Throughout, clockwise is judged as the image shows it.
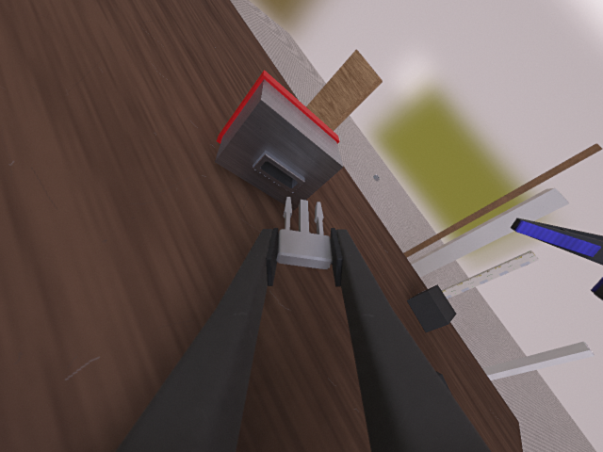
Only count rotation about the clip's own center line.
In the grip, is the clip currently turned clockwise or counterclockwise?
clockwise
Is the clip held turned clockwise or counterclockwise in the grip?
clockwise
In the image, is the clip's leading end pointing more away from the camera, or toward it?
away
